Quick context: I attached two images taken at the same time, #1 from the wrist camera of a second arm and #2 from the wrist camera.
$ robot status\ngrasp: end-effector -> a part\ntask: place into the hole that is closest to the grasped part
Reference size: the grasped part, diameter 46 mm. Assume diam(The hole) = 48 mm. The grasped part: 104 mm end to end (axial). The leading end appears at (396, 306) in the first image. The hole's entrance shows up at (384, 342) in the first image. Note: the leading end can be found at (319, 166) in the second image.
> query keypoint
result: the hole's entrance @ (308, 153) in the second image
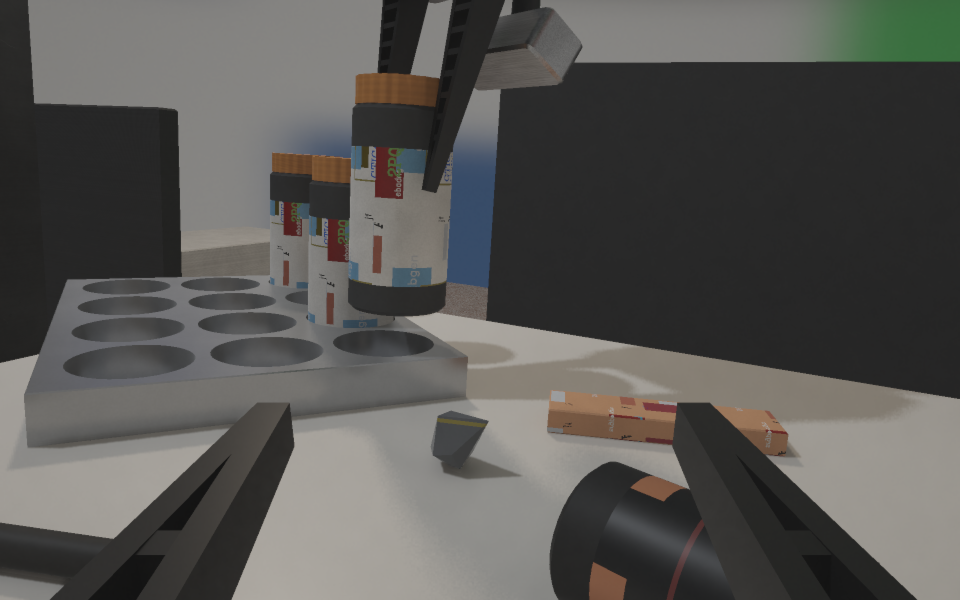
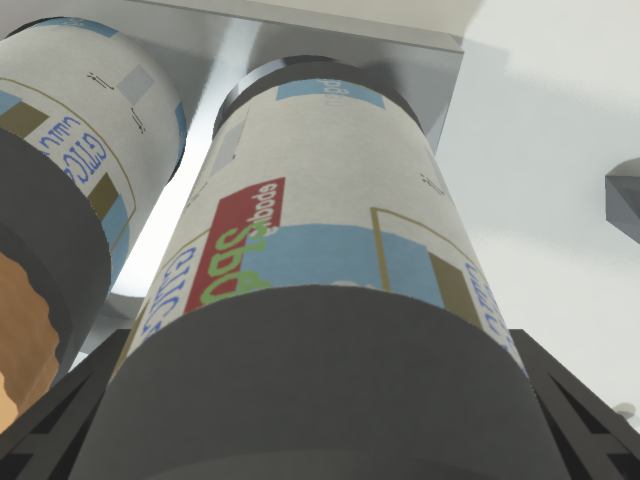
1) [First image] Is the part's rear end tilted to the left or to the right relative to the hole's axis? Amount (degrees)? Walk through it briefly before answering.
Leading end at (396, 306)
50 mm back along its center line: (400, 200)
If it were straight, that would be at (400, 200)
The difference has a component of 0.0 px to the left
At about 2.18 px/mm, that's 0.0 / 2.18 = 0.0 mm
Its rear end leans asin(0.0 / 50) = 0° that way
So: 0°
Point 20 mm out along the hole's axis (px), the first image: (385, 301)
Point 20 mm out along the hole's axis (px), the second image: (306, 190)
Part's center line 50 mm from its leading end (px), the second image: (319, 315)
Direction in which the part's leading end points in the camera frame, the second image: [0.00, -0.53, 0.85]
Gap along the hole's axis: 18.1 mm
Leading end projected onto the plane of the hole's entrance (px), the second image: (319, 135)
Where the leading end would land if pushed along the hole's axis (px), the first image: (395, 343)

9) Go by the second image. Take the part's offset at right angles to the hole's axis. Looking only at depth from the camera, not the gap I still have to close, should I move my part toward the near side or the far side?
Toward the far side.

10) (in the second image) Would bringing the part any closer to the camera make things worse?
Yes
